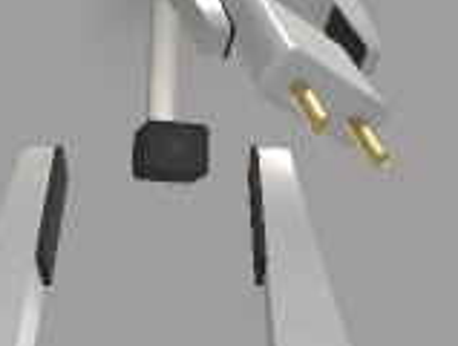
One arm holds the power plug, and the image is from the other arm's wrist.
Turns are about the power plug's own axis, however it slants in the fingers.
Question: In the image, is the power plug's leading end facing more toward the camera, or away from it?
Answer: toward
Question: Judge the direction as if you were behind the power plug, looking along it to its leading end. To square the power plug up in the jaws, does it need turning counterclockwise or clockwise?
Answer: clockwise
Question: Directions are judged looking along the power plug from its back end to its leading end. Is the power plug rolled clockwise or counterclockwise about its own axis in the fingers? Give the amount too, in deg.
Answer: counterclockwise, 23°
